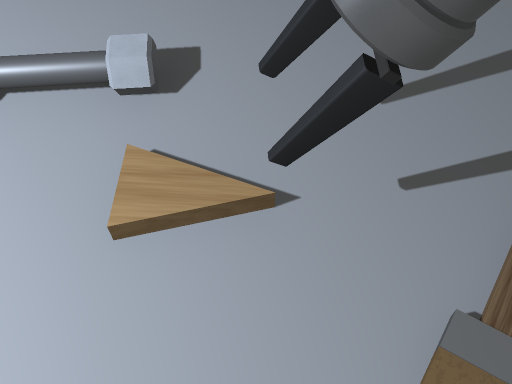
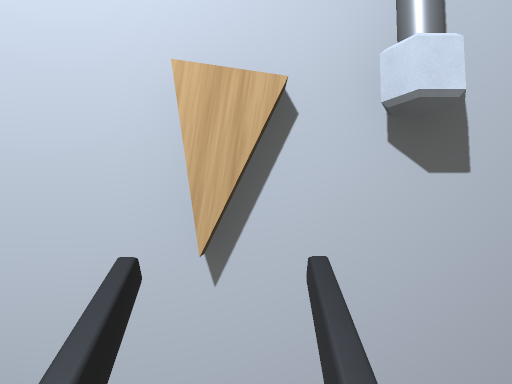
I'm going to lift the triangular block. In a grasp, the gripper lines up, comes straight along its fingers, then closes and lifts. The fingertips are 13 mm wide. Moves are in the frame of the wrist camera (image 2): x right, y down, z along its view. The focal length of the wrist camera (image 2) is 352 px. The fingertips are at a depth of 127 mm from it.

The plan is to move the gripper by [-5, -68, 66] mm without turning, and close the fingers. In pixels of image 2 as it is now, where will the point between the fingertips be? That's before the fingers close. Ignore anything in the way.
[225, 117]

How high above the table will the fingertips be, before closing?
18 mm

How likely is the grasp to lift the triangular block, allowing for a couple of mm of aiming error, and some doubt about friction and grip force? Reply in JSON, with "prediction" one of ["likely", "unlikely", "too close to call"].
{"prediction": "too close to call"}

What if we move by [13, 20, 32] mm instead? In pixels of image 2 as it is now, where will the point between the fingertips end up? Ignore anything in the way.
[259, 297]

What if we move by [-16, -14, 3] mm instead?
[182, 228]

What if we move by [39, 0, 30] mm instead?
[318, 253]
